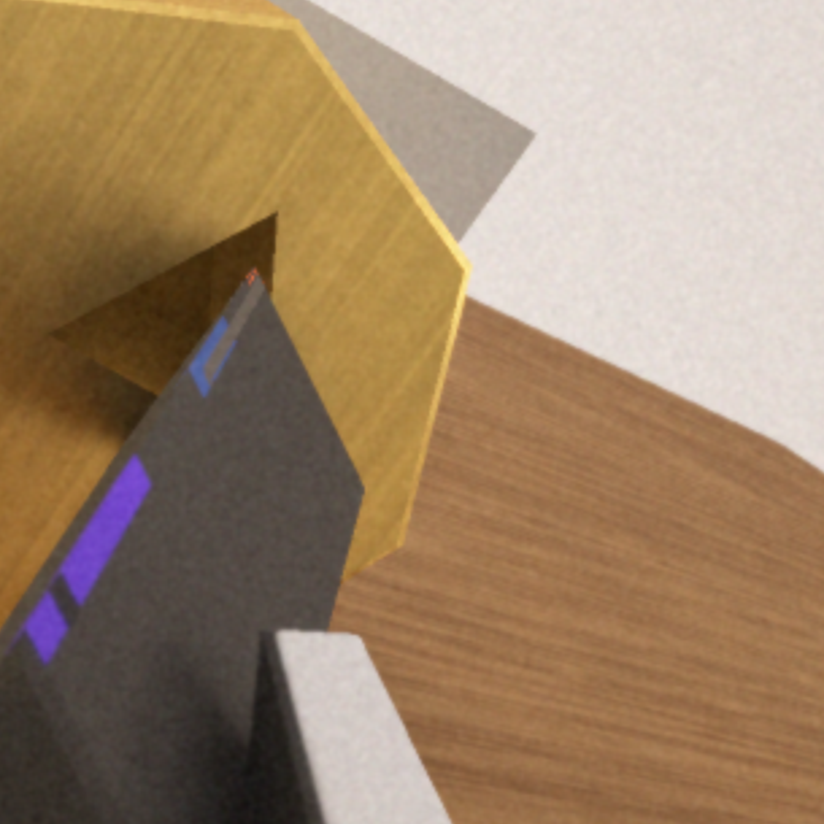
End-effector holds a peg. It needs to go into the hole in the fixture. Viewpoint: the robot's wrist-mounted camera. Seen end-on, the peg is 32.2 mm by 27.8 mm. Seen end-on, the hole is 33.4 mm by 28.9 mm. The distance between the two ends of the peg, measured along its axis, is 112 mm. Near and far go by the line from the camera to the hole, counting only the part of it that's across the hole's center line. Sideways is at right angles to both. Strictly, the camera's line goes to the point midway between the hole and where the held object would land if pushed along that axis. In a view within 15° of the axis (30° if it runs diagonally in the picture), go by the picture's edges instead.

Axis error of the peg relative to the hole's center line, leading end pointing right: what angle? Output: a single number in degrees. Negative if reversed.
+16
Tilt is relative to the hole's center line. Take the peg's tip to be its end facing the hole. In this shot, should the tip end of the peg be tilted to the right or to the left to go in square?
It should be tilted to the left.
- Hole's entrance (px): [194, 334]
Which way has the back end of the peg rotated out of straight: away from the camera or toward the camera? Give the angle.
Toward the camera, 9°
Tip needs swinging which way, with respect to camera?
Toward the camera.
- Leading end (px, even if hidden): [244, 401]
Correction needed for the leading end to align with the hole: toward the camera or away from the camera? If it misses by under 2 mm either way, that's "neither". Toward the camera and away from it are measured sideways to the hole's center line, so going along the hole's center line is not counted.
Toward
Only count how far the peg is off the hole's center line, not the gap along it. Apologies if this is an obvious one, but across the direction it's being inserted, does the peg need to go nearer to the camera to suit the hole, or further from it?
nearer
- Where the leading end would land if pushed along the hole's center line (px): [237, 387]
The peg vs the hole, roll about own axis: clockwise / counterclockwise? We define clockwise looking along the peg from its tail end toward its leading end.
Counterclockwise
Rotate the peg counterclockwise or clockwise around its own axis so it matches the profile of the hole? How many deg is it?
29 deg clockwise
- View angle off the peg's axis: 20 deg
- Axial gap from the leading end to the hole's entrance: 5.6 mm
